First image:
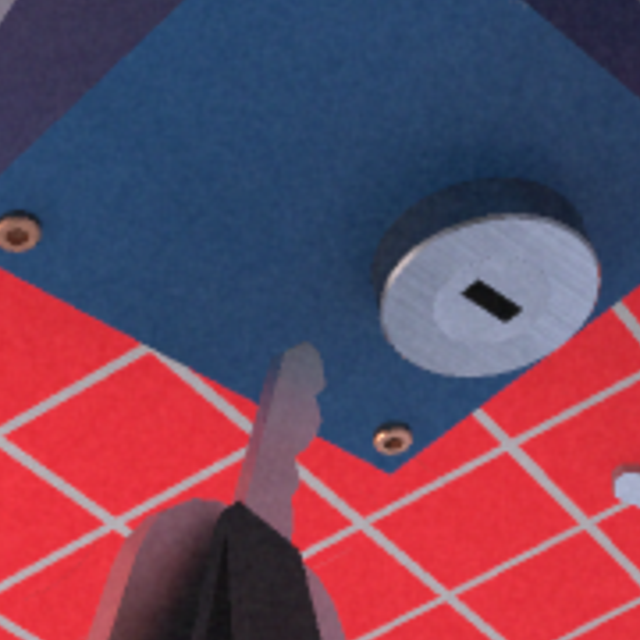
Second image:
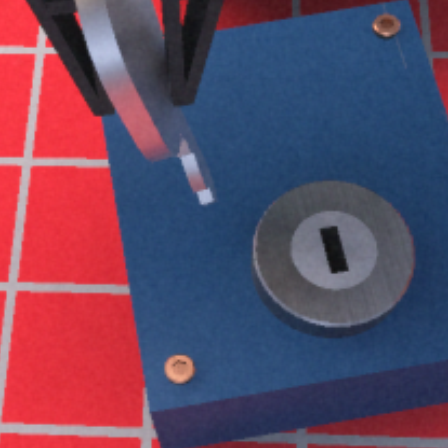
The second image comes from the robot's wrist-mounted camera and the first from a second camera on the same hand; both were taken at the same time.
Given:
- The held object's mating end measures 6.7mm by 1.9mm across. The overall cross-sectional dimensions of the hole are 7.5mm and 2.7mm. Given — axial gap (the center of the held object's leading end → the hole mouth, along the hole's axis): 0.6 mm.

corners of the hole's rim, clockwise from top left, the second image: (318, 228), (336, 225), (349, 271), (330, 274)
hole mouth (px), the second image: (333, 249)
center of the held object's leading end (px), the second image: (210, 198)
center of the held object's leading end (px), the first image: (306, 349)
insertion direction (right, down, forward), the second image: [0.04, 0.34, 0.94]
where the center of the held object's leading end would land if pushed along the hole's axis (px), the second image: (210, 200)
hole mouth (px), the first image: (492, 301)
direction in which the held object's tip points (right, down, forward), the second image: [0.32, 0.45, 0.84]
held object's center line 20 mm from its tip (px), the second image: (168, 114)
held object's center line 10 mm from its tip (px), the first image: (285, 433)
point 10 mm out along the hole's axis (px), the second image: (345, 220)
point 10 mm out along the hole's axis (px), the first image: (515, 377)
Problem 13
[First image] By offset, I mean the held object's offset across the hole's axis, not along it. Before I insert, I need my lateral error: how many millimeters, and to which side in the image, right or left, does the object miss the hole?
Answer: 20 mm, left
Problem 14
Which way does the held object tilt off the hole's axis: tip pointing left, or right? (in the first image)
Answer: right
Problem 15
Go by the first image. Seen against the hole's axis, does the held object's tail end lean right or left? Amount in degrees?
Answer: 18° left
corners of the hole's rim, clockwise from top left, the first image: (459, 293), (478, 278), (524, 308), (505, 323)
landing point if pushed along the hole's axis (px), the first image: (305, 344)
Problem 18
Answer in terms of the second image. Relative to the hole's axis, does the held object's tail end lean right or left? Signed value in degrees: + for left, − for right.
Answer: +18
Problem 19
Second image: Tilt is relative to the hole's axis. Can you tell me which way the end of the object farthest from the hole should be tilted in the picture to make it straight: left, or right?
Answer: Right
